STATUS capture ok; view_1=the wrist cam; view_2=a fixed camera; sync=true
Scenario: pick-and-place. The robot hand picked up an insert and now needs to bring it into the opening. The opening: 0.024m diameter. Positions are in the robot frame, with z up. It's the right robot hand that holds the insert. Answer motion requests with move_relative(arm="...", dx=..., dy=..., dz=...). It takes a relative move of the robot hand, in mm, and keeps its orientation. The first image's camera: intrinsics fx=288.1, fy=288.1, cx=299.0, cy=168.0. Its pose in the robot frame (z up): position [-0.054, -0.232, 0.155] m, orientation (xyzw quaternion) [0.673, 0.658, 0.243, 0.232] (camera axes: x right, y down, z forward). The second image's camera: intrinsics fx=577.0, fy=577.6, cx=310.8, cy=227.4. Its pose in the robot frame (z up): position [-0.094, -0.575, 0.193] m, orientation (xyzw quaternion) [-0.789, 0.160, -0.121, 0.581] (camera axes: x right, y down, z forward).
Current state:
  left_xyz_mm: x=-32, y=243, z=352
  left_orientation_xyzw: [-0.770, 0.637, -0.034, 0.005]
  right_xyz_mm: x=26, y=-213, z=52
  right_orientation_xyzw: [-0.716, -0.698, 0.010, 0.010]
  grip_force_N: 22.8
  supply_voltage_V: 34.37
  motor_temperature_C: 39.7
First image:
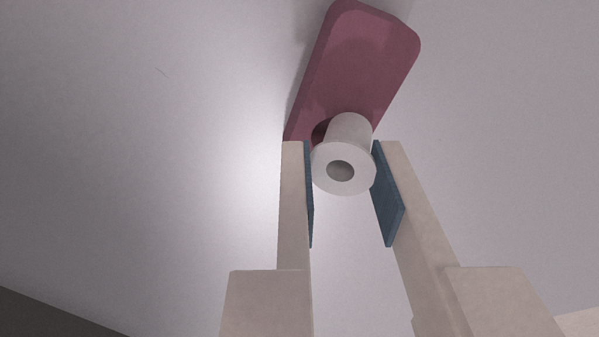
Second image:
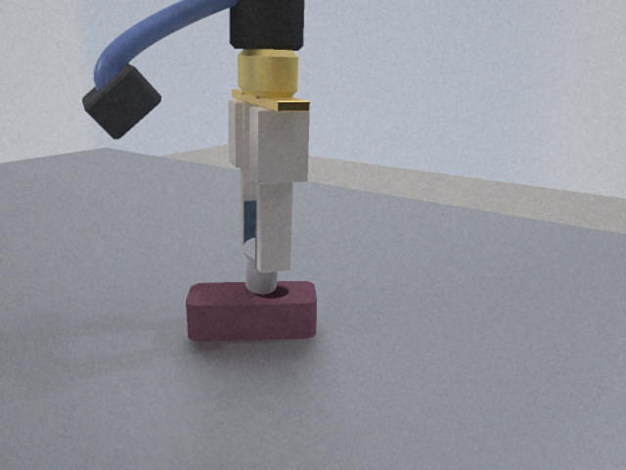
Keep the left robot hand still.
move_relative(arm="left", dx=0, dy=0, dz=0)
